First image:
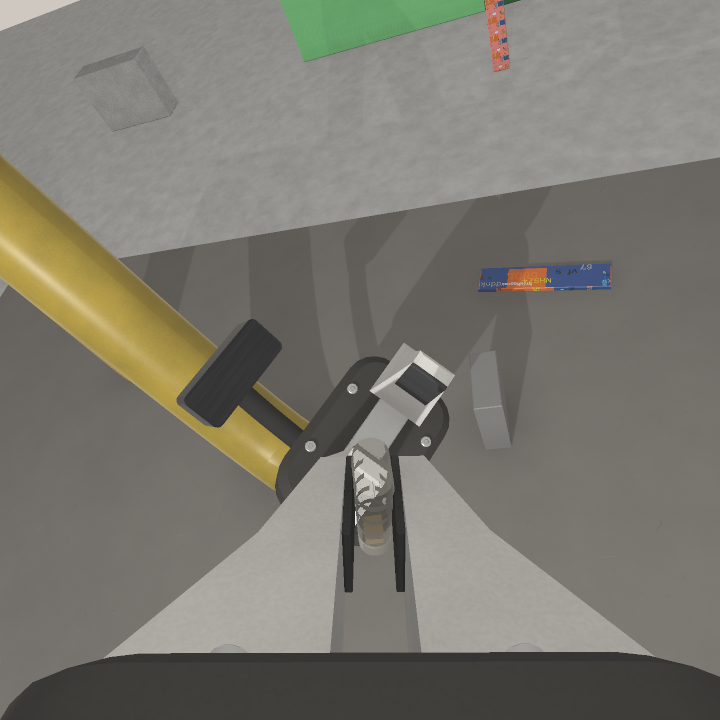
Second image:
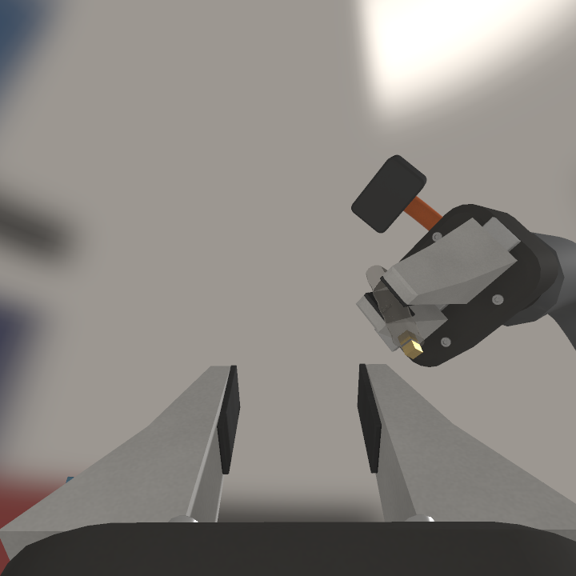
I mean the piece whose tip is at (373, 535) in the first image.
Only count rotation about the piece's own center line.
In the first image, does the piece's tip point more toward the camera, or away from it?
away

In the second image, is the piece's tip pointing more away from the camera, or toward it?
toward

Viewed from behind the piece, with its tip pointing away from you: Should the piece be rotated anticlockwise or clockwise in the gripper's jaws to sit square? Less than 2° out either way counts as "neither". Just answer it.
clockwise
